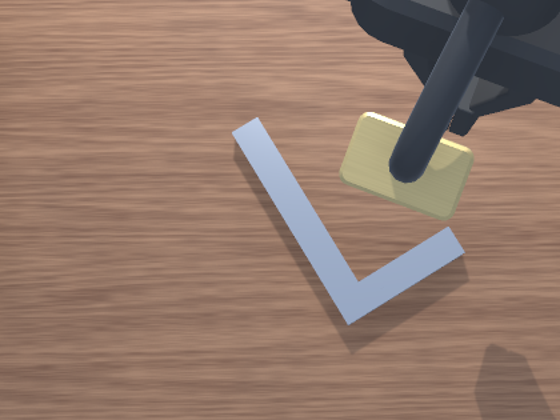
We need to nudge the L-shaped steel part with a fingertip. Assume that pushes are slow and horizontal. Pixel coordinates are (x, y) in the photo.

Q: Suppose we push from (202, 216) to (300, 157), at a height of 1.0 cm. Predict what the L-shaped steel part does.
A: It slides, and turns clockwise by about 25° (seen from above).
